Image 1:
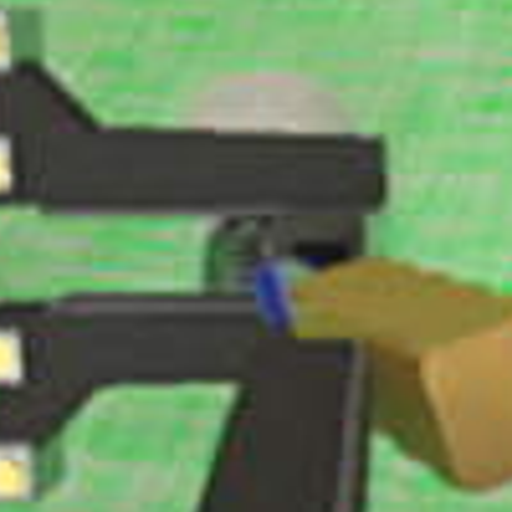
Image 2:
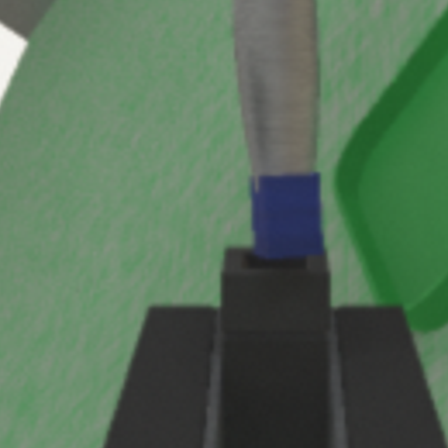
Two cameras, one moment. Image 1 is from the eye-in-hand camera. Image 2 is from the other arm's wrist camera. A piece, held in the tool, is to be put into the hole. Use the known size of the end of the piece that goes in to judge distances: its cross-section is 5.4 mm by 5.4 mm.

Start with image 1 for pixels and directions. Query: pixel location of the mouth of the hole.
(320, 270)
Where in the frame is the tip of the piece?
(276, 285)
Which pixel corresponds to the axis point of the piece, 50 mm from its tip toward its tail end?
(379, 338)
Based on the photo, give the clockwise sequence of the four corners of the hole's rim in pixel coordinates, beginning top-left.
(291, 244), (347, 242), (349, 296), (294, 298)
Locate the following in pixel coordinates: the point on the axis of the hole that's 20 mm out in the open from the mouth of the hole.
(325, 299)
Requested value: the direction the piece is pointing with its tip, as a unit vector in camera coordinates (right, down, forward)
[-0.27, 0.15, 0.95]
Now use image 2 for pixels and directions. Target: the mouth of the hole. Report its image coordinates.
(275, 260)
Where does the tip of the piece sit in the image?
(288, 254)
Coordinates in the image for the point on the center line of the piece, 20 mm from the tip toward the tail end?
(277, 47)
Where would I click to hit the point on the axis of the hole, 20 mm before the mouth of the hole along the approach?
(275, 61)
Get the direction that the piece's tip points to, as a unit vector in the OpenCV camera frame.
[0.05, 0.99, -0.16]
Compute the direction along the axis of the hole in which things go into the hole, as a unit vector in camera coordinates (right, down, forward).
[0.00, 1.00, 0.02]
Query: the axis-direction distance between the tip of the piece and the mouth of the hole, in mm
1.8 mm
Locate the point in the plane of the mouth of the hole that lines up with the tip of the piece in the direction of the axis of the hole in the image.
(288, 273)
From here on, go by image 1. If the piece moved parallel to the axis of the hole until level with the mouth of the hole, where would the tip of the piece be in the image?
(276, 283)
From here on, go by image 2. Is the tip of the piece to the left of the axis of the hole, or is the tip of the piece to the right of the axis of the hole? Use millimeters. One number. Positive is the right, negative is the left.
1.2
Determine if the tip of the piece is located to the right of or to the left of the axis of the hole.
Right
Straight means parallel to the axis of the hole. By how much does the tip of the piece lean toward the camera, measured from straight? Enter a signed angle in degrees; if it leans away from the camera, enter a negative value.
10°
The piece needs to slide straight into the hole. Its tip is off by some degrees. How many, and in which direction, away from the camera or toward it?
10 degrees, toward the camera.
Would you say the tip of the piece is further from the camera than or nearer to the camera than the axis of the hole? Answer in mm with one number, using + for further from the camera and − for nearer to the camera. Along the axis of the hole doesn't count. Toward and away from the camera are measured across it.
-5.0
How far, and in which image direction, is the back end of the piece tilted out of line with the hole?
3° to the left
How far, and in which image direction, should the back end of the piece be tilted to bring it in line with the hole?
3° to the right
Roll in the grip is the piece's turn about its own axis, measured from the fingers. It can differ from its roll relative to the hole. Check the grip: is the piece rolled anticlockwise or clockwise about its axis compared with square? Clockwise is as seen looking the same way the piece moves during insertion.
Anticlockwise
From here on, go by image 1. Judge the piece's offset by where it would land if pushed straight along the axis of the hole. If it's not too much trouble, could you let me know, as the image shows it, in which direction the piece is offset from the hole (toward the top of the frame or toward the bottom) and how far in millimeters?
Toward the bottom of the frame, 1.4 mm
